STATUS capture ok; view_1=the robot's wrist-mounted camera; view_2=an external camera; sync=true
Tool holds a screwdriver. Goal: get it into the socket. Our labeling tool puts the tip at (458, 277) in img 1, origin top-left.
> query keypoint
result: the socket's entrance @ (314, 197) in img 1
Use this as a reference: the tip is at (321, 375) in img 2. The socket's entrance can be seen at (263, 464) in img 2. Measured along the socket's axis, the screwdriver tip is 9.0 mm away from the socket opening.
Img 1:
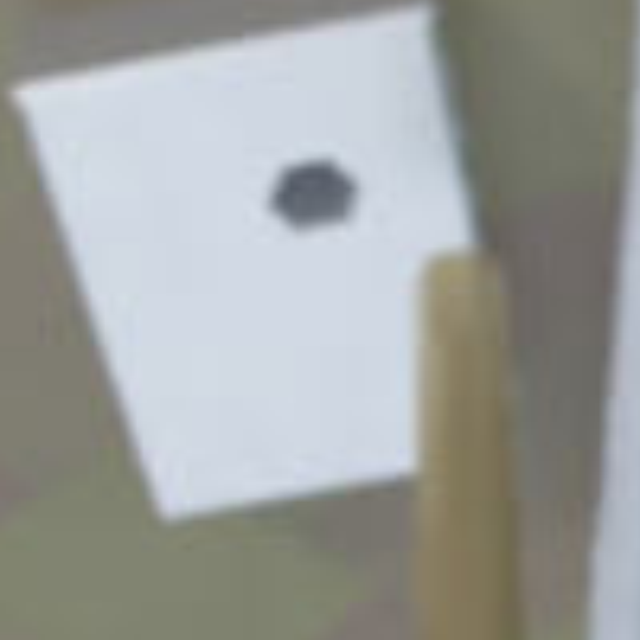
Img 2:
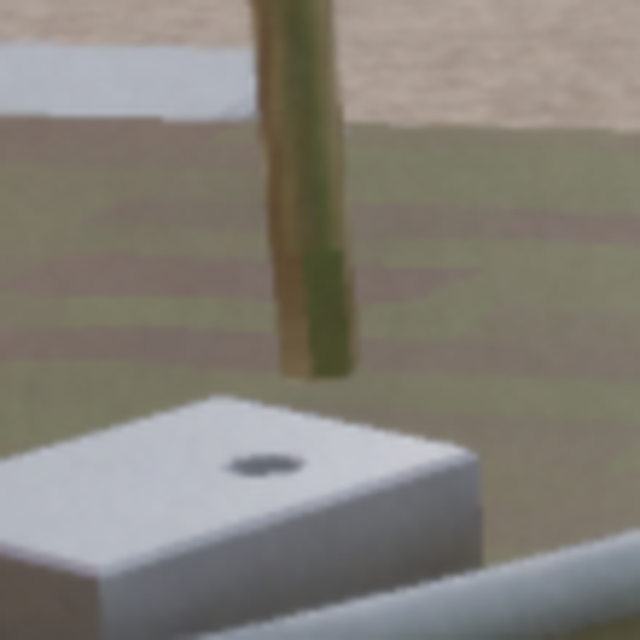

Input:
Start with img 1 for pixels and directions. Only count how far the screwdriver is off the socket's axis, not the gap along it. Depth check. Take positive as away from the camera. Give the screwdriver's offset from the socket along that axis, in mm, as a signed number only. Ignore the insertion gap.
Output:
+1.1
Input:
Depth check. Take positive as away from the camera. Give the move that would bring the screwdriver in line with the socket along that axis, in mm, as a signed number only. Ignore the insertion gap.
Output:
-1.1
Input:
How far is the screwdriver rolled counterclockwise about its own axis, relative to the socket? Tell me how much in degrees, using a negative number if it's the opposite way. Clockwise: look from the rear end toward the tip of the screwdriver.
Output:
2
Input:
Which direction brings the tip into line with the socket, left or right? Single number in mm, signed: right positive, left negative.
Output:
-9.4
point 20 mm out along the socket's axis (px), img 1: (321, 378)
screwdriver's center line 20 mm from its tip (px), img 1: (466, 477)
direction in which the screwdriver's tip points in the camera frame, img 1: [-0.10, -0.72, 0.69]
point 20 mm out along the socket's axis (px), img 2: (251, 211)
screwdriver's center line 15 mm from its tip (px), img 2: (305, 179)
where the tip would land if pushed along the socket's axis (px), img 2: (327, 490)
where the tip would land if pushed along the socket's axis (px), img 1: (450, 200)
